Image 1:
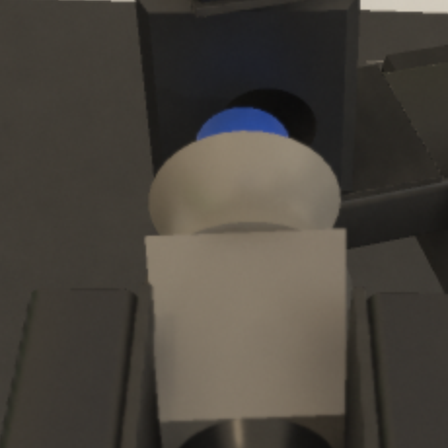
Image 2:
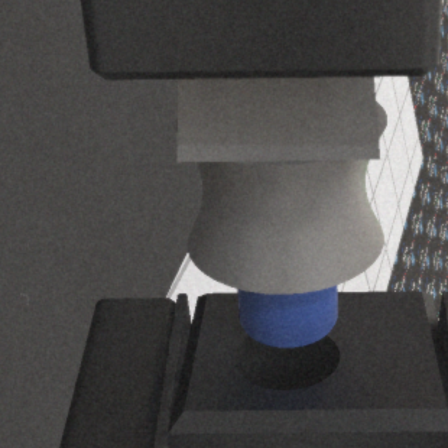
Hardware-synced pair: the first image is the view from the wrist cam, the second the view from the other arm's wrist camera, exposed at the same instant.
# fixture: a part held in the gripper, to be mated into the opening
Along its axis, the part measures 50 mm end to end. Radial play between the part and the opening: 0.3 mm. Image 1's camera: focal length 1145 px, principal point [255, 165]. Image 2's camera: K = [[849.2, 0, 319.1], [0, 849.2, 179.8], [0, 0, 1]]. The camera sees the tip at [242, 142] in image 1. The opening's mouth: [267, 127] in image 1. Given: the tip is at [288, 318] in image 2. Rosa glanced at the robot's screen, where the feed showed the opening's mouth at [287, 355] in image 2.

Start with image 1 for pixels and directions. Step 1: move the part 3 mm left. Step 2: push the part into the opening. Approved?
Not yet. That move goes the wrong way. Swing the part's tail end 2° left, pivoting on its tip. Move the part 3 mm right. Then slide it straight in.
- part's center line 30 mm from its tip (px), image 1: [250, 369]
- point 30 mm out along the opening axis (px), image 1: [267, 345]
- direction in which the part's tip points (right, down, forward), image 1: [-0.03, -0.65, 0.76]
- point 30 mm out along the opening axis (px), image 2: [279, 60]
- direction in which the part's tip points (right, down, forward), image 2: [0.01, 0.89, 0.46]
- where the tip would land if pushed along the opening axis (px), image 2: [289, 339]
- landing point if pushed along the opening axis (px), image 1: [242, 127]
